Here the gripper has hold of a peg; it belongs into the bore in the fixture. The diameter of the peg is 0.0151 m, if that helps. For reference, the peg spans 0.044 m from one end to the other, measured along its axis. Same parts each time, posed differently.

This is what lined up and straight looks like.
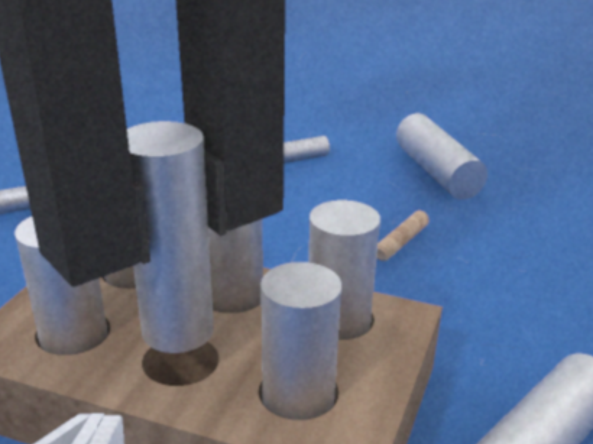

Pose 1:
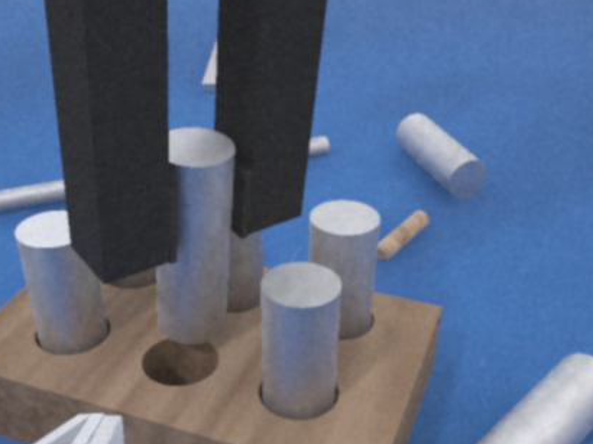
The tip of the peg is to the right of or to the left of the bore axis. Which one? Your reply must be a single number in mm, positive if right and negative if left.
+3

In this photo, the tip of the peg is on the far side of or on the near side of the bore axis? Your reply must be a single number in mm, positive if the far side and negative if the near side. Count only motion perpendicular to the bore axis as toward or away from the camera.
+8

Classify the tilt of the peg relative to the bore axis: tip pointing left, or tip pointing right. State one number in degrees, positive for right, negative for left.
-4
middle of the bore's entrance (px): [180, 360]

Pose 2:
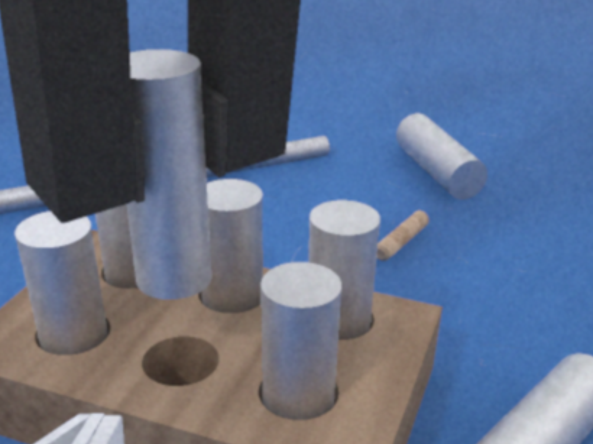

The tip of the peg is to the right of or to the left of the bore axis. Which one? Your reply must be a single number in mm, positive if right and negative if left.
0

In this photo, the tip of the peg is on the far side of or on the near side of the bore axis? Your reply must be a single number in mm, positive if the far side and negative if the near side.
0

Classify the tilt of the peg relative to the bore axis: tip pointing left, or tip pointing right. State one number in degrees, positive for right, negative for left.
0
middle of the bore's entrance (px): [180, 360]

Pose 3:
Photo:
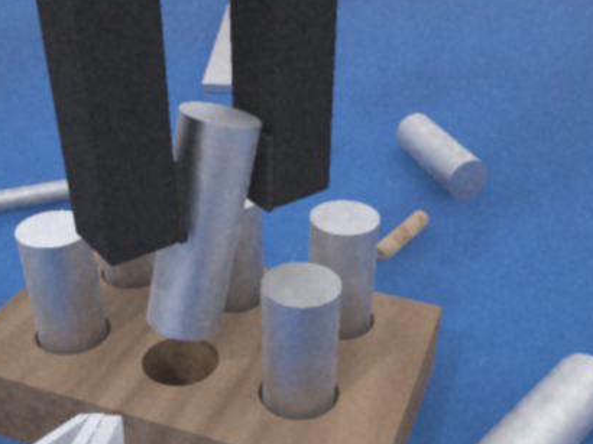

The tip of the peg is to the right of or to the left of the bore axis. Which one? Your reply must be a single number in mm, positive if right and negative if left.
+1

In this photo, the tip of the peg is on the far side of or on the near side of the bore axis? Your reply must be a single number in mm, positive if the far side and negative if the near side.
-3

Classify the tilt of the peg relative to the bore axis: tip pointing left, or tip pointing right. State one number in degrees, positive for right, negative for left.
-13
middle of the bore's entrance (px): [180, 360]
